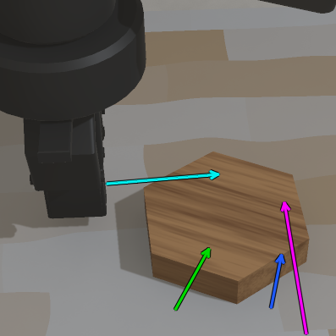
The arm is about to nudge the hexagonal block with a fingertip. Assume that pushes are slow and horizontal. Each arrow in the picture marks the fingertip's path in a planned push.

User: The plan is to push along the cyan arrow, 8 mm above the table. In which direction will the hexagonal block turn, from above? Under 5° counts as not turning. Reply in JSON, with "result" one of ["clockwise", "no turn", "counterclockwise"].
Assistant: {"result": "clockwise"}
